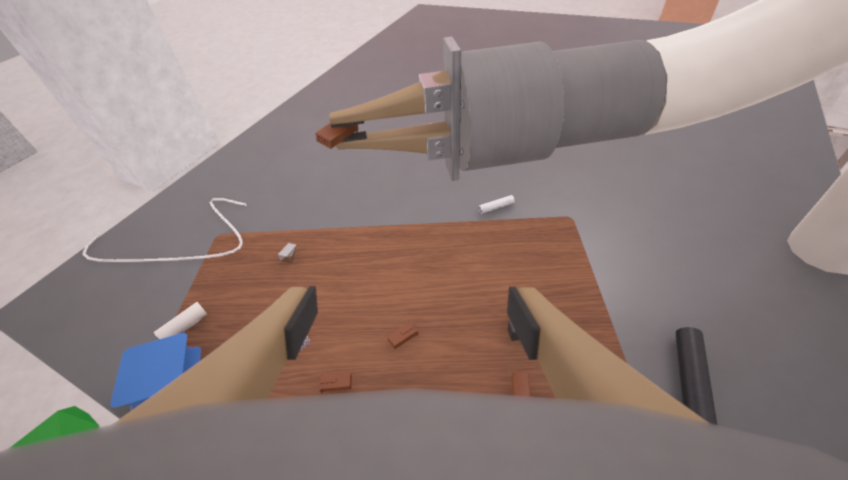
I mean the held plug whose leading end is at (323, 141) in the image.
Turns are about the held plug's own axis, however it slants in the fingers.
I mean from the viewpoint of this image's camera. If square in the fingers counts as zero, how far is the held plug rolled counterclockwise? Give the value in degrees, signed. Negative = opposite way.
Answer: -12
